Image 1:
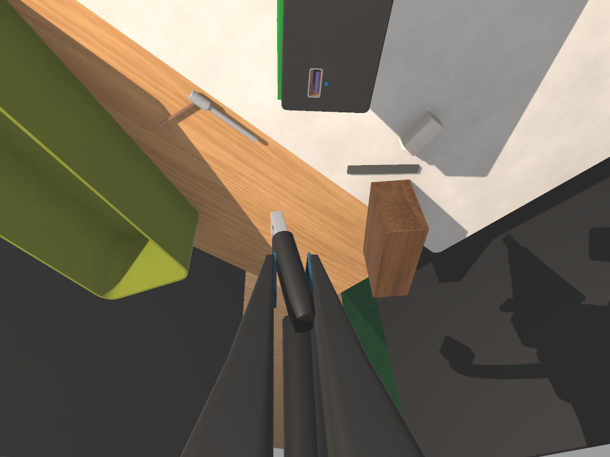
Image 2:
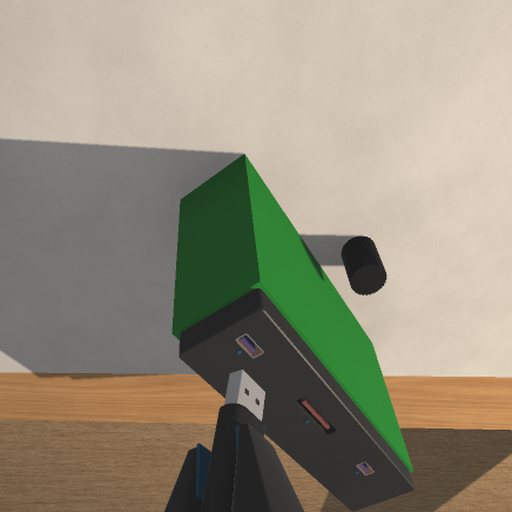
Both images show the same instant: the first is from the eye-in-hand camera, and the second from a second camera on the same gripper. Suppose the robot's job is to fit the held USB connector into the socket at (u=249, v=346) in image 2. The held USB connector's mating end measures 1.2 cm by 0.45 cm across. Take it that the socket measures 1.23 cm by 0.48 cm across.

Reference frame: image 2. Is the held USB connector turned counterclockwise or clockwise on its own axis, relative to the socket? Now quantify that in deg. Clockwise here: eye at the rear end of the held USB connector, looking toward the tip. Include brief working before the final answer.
Across its tip, its midline runs from (241, 384) to (254, 380)
Matched to the socket, that would run from (241, 384) to (254, 380)
So it's rolled about 0°
Answer: 0 degrees
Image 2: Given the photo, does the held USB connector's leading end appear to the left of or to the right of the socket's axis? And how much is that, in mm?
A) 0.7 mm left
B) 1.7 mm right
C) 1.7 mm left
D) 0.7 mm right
C
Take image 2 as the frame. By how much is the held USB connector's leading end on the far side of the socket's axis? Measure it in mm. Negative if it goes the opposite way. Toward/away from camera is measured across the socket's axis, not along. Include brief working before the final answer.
Image 2: tip at (247, 382), socket at (249, 346)
Image 1: tip at (275, 221), socket at (315, 83)
Let g be the gap along the axis, d the offset away from image 2's camera, and s the offset to the right in image 2
s ≈ -1.7 mm
In image 2 it looks 10.2 mm out along the axis: 0.68 g + 0.73 d = 10.2
In image 1 it looks 48.4 mm out along the axis: 0.44 g - 0.64 d - 0.64 s = 48.4
Solving: g = 54.3 mm, d = -36.6 mm
Answer: -36.6
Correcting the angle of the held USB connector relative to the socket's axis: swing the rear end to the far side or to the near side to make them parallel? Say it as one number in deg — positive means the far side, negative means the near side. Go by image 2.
-6
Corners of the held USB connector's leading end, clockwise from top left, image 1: (270, 211), (281, 210), (280, 230), (270, 231)
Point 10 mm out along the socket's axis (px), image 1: (316, 94)
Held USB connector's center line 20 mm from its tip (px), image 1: (286, 259)
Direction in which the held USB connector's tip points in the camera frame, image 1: [-0.26, -0.73, 0.63]
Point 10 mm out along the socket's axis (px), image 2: (251, 363)
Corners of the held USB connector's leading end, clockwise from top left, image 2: (229, 372), (242, 368), (265, 392), (253, 395)
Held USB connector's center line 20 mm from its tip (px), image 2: (238, 443)
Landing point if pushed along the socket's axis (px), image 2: (239, 270)
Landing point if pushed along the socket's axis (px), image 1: (275, 143)
